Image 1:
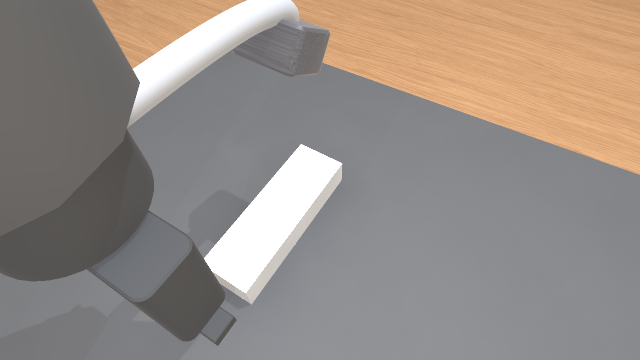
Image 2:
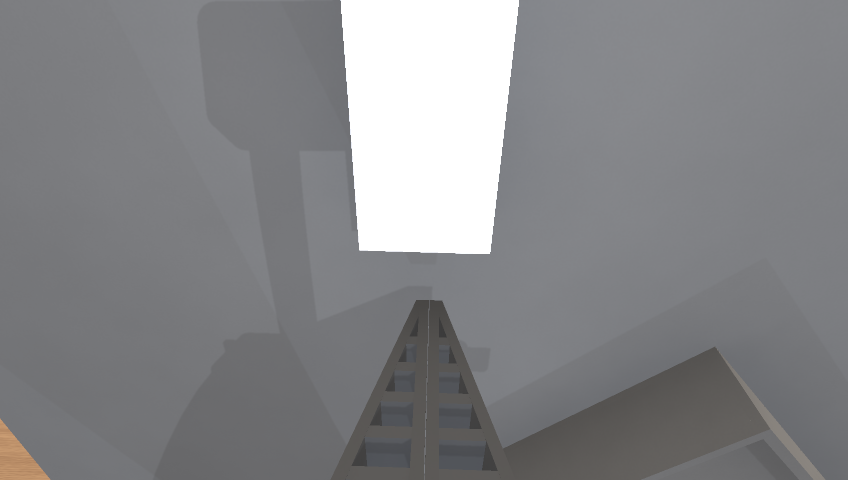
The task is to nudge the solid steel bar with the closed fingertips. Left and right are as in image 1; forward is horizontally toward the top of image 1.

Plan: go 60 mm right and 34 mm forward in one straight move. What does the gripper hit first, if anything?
The solid steel bar
